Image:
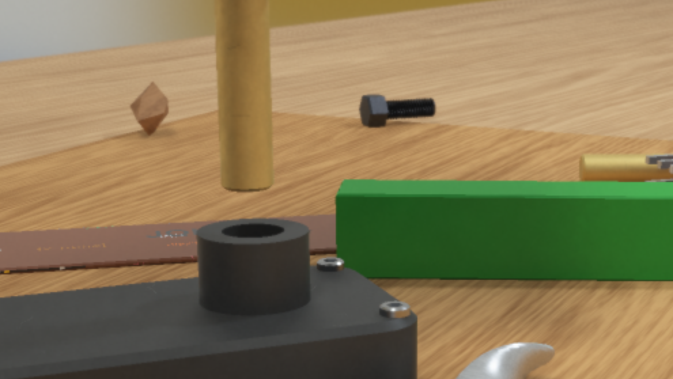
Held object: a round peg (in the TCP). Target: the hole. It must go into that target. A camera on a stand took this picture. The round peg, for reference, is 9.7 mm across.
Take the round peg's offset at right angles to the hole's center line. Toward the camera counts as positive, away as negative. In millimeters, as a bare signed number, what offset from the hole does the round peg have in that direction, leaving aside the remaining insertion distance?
2
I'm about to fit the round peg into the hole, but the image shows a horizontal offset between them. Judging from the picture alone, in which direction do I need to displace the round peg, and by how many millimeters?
Right, 1 mm.
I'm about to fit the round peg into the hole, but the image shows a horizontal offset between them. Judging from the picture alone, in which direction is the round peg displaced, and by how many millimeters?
Left, 1 mm.
